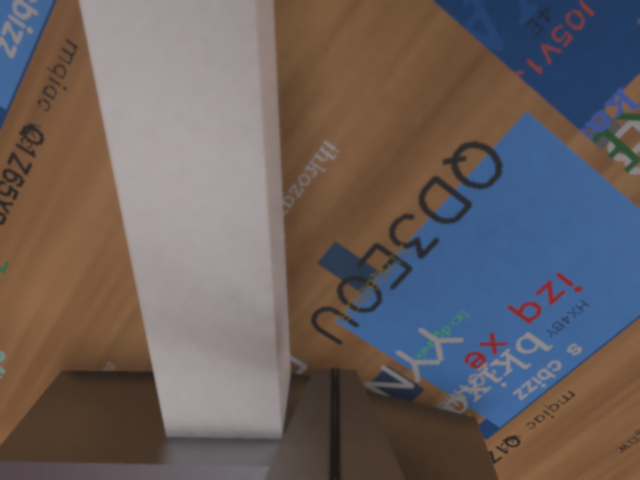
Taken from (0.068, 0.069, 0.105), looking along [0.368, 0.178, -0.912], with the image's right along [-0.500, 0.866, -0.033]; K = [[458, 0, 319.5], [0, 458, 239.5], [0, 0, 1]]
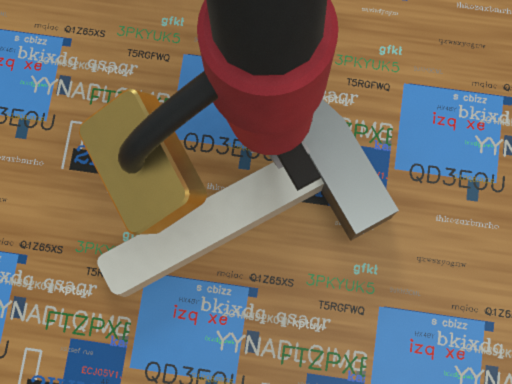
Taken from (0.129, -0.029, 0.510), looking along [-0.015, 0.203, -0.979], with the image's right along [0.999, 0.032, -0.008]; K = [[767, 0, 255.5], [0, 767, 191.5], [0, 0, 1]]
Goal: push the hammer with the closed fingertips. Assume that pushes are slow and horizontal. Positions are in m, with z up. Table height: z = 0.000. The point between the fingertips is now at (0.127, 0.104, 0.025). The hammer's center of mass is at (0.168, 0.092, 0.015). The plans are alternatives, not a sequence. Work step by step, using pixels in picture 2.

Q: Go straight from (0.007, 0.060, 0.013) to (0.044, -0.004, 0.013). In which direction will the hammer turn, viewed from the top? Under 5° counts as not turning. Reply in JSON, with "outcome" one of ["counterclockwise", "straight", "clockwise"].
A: Center of mass: (326, 166)
Path: (82, 207) to (131, 307)
Looking along the push, its line passes 0.155 m right of the center of mass.
Pushing on the right turns it counterclockwise.
Answer: {"outcome": "counterclockwise"}

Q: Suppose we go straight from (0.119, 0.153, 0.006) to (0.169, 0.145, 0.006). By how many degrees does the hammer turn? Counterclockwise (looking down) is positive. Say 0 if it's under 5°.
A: Center of mass: (326, 166)
Path: (255, 81) to (328, 95)
Looking along the push, its line passes 0.052 m left of the center of mass.
Pushing on the left turns it clockwise.
Answer: -28

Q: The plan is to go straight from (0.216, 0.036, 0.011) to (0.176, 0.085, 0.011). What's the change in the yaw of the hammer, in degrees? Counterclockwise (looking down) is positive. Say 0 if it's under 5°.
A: Center of mass: (326, 166)
Path: (399, 252) to (337, 178)
Looking along the push, its line passes 0.001 m right of the center of mass.
That leaves almost no lever to turn it.
Answer: 0

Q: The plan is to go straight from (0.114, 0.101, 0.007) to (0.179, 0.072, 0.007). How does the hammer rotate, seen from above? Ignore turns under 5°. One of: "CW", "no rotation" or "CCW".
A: Center of mass: (326, 166)
Path: (245, 154) to (342, 198)
Looking along the push, its line passes 0.013 m right of the center of mass.
Pushing on the right turns it counterclockwise.
Answer: CCW
